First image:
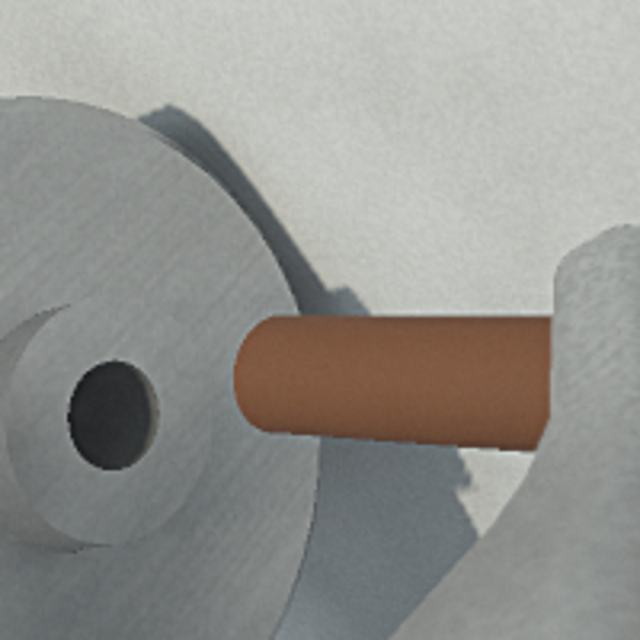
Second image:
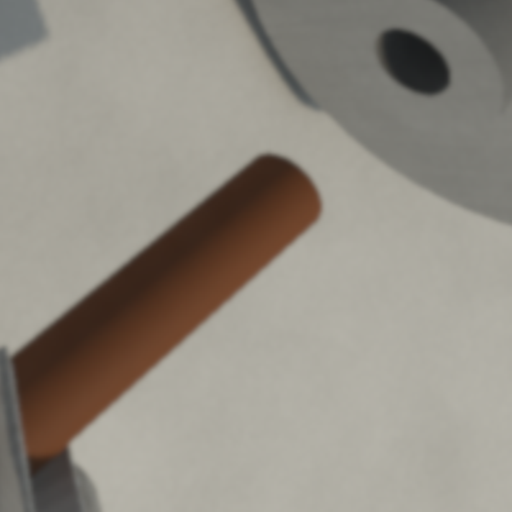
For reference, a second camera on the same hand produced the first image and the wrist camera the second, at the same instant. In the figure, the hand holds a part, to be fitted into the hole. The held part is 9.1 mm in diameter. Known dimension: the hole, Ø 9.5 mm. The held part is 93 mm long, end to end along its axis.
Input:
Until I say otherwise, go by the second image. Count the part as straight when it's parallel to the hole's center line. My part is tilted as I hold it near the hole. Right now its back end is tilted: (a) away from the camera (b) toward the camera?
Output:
b
